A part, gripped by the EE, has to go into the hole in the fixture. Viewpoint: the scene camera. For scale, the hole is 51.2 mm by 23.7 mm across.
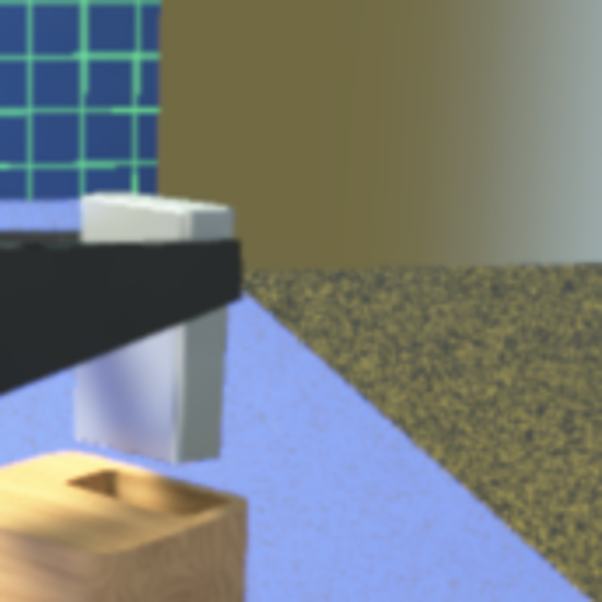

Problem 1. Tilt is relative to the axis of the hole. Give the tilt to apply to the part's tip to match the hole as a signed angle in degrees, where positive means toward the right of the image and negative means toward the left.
+2°
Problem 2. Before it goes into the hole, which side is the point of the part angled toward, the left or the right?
It's angled toward the left.
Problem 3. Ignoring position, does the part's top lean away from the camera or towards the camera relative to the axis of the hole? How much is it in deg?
5 deg away
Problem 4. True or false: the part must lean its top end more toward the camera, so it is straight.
True
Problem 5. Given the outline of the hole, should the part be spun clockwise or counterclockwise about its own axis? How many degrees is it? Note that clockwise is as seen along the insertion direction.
8 deg counterclockwise
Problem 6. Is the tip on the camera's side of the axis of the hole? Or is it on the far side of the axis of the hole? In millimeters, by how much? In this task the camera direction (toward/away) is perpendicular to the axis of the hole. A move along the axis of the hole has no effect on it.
Can't tell exactly from this view: somewhere between 4 mm to the camera's side and 12 mm to the far side. A closer look or another angle would help.
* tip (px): (146, 447)
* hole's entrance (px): (146, 491)
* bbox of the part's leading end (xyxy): [71, 431, 223, 465]
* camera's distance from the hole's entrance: 64.6 cm
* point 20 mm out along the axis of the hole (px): (147, 427)
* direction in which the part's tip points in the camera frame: [-0.04, 0.96, 0.26]
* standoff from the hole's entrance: 14 mm
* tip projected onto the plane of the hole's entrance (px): (145, 491)
